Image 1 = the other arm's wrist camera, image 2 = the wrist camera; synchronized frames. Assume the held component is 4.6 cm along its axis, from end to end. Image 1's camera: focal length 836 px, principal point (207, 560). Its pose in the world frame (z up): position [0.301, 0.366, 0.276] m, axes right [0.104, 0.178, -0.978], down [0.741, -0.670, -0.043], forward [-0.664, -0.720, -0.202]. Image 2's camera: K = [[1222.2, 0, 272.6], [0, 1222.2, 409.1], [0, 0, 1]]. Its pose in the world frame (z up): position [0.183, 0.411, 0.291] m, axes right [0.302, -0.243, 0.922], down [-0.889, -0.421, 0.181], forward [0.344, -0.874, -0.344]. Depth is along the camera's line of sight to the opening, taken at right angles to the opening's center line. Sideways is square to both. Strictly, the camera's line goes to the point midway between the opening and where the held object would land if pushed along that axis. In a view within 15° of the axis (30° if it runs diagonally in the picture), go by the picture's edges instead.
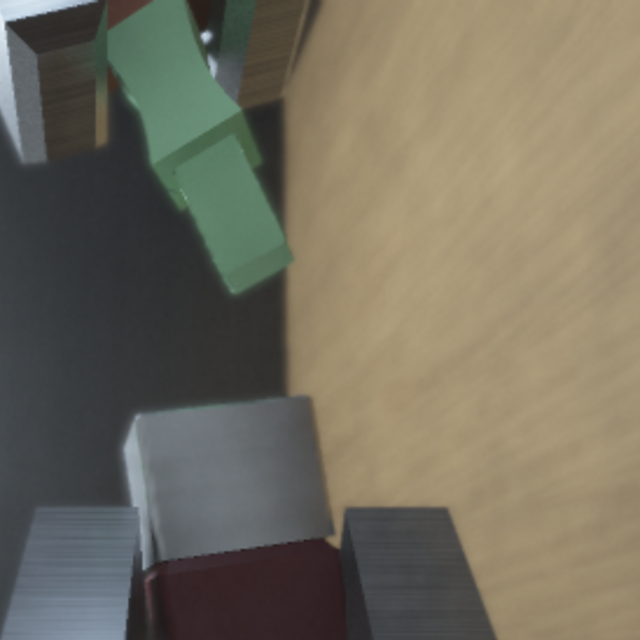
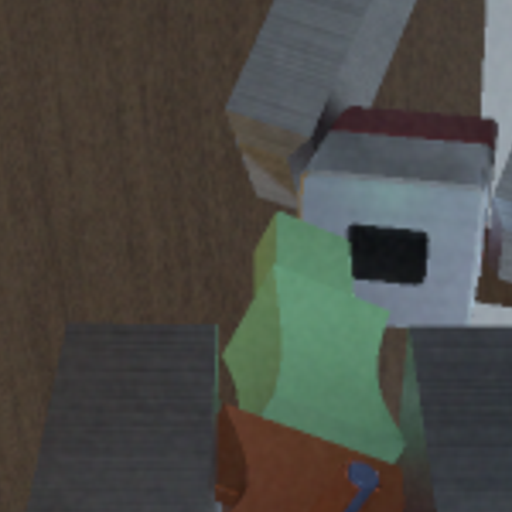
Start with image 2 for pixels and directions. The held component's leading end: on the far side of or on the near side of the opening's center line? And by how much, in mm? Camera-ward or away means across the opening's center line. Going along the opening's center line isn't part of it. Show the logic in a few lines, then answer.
Image 2: tip at (301, 245), opening at (385, 255)
Image 1: tip at (259, 269), opening at (212, 421)
Let g be the gap along the axis, d the offset away from image 2's camera, and s the offset to the right in image 2
s ≈ -6.9 mm
In image 2 it looks 1.5 mm out along the axis: 0.38 g + 0.92 d + 0.08 s = 1.5
In image 1 it looks 13.0 mm out along the axis: 0.98 g - 0.2 d - 0.02 s = 13.0
Solving: g = 12.5 mm, d = -2.9 mm
Answer: 2.9 mm to the near side
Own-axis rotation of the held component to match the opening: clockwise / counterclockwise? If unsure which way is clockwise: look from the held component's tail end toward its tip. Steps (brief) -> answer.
Across its tip, its midline runs from (264, 230) to (338, 260)
Matched to the opening, that would run from (260, 245) to (342, 245)
So it's rolled about 25° clockwise
Answer: Counterclockwise
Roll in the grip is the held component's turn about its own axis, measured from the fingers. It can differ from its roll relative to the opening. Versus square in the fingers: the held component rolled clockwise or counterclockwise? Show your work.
Across its tip, its midline runs from (264, 230) to (338, 260)
Square in the fingers, that would run from (260, 245) to (342, 245)
So it's rolled about 25° clockwise
Answer: Clockwise
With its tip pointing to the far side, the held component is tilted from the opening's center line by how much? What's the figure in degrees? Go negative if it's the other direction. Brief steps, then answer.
Tip at (301, 245)
20 mm back along its center line: (307, 401)
If it were straight, that would be at (245, 350)
The difference has a component of 27.6 px to the far side
At about 12.82 px/mm, that's 27.6 / 12.82 = 2.2 mm
Its tail end leans asin(2.2 / 20) = 6° that way, so its tip points to the near side
Answer: -6
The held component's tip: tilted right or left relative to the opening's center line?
Left
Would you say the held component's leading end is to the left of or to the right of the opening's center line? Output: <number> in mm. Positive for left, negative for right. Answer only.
+6.9
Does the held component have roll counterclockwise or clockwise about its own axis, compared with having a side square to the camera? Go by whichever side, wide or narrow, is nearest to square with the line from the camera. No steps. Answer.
Clockwise
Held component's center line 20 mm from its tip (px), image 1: (177, 97)
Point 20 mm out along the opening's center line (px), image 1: (180, 221)
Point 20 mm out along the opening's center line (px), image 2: (352, 348)
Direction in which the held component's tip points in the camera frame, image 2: [0.00, -0.64, 0.77]
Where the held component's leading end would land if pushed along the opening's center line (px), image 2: (328, 196)
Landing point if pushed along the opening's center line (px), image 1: (281, 401)
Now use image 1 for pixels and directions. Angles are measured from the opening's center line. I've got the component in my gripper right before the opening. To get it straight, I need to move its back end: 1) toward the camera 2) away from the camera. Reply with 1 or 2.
1
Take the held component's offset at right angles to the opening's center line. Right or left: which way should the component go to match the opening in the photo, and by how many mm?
Left, 6.7 mm
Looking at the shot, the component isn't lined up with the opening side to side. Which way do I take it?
Left
